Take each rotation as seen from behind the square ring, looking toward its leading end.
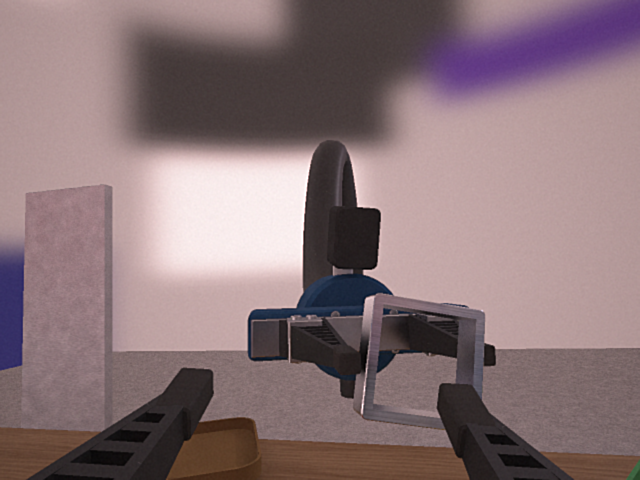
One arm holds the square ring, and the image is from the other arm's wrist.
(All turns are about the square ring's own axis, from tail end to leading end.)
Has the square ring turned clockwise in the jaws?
no
